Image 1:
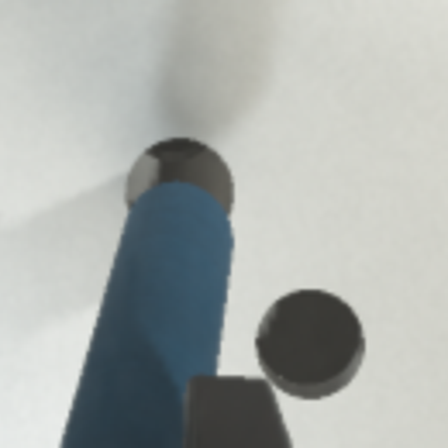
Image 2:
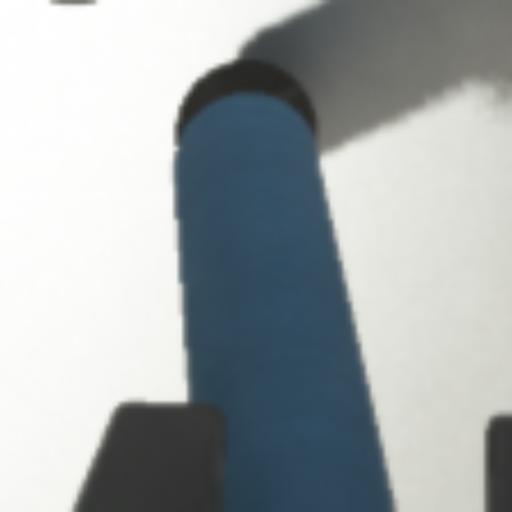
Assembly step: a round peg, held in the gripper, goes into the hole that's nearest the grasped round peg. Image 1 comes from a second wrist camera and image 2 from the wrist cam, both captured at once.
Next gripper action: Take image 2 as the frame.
Swing the round peg's back end 8.0° left, pivoting on its tip. Move the round peg 0.7 mm to the far side. Then push it straight in.
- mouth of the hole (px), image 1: [180, 193]
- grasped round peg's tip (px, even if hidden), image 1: [179, 232]
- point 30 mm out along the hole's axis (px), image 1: [199, 409]
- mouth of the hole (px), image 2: [246, 133]
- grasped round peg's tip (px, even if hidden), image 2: [244, 157]
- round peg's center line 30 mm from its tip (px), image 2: [287, 456]
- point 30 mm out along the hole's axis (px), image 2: [204, 383]
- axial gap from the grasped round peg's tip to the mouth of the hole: 5.3 mm
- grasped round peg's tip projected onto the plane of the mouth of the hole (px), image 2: [249, 122]
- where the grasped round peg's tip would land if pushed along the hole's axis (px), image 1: [177, 201]
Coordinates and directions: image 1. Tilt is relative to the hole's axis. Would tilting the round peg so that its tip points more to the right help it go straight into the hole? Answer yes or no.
no
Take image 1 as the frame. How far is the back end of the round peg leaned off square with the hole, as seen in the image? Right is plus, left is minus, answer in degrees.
-7.4°
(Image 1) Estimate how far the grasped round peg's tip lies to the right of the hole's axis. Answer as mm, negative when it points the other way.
-0.3
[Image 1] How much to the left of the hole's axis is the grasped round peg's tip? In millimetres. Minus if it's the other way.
0.3
